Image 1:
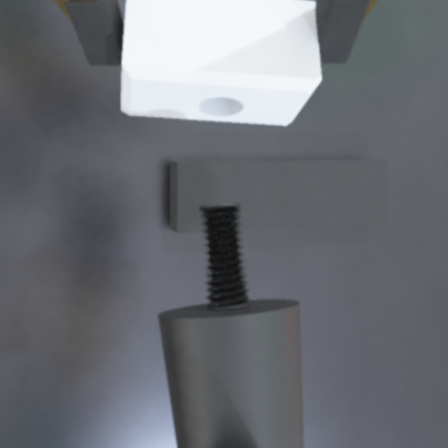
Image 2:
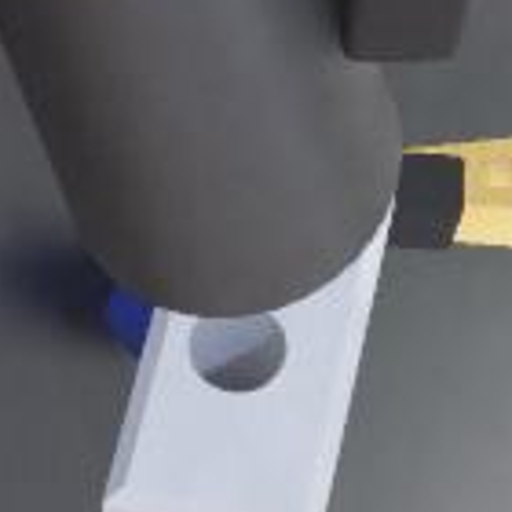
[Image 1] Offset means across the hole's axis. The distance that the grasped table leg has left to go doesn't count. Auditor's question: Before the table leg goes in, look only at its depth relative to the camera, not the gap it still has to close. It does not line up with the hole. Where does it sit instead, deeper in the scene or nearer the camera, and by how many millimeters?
Nearer the camera, 2 mm

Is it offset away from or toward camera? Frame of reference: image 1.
Toward

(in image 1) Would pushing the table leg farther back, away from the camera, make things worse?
No

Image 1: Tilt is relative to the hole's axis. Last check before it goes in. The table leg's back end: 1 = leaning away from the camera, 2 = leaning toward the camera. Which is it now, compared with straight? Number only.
1

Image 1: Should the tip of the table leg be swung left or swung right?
It should be swung right.

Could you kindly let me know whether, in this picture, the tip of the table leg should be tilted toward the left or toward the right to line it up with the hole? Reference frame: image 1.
The tip should be tilted toward the right.
